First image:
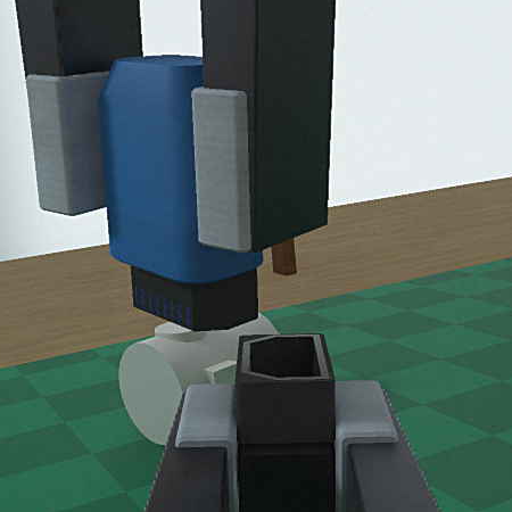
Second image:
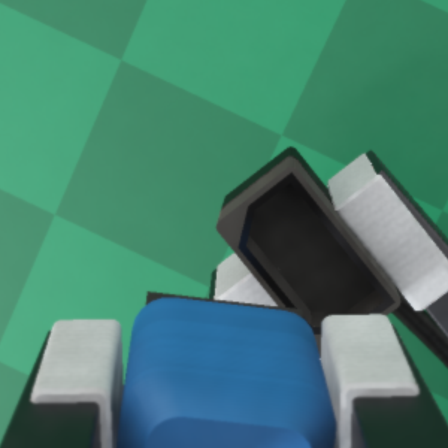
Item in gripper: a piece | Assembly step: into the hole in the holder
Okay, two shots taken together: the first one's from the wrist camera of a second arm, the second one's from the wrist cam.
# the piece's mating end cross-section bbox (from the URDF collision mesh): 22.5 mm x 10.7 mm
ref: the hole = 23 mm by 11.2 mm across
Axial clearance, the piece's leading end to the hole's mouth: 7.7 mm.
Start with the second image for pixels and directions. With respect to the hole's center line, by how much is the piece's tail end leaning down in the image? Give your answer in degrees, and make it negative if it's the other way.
5

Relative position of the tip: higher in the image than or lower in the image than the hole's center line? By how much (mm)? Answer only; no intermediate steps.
lower, 8.7 mm

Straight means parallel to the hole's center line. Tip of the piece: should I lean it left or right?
Right.

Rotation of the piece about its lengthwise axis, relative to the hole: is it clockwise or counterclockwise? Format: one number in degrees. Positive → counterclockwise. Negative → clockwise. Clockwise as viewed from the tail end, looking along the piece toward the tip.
44

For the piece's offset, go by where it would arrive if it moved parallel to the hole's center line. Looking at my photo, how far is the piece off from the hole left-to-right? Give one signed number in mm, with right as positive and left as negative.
-12.9 mm

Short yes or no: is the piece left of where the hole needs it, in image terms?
Yes

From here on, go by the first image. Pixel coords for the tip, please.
x=188, y=310

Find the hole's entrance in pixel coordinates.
x=283, y=355

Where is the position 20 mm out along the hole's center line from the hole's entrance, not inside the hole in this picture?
x=280, y=236

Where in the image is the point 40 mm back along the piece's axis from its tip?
x=174, y=62

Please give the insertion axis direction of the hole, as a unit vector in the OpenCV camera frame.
[0.02, 0.98, 0.21]

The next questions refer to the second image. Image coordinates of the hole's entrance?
x=308, y=264

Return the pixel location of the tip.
x=219, y=333

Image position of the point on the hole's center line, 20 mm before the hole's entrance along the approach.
x=311, y=299

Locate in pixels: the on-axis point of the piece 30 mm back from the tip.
x=224, y=428

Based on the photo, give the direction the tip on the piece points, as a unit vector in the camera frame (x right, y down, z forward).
[-0.02, -0.27, 0.96]

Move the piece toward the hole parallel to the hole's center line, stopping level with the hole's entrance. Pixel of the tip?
x=222, y=319

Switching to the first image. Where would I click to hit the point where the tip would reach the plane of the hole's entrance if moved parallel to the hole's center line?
x=190, y=355

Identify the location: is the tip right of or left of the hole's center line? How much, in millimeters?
left, 15.5 mm

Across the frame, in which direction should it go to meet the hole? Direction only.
right
